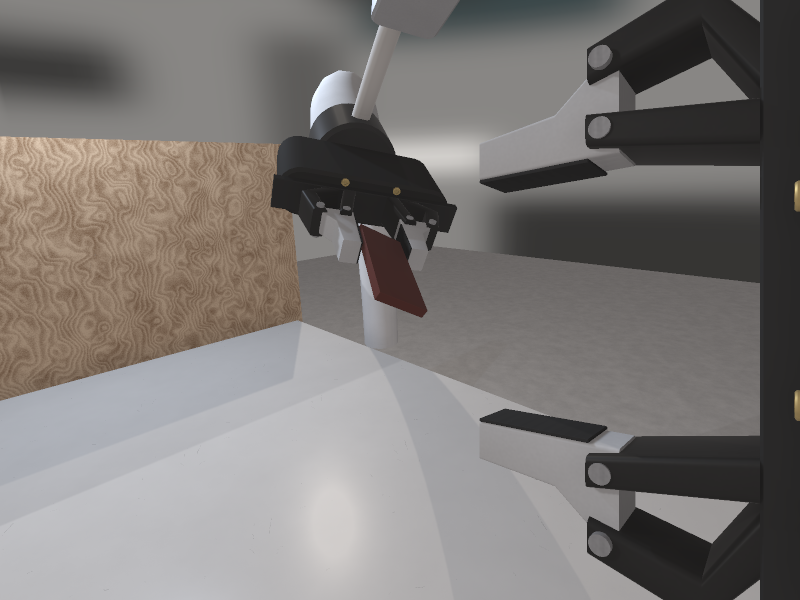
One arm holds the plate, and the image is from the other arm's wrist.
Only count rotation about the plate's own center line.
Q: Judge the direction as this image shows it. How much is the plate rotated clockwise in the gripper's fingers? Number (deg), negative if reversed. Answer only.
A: 18

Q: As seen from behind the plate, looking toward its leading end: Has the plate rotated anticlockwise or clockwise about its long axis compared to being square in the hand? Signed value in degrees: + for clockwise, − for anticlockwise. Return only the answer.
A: -18

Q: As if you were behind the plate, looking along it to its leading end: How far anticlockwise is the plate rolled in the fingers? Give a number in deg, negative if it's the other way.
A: 18
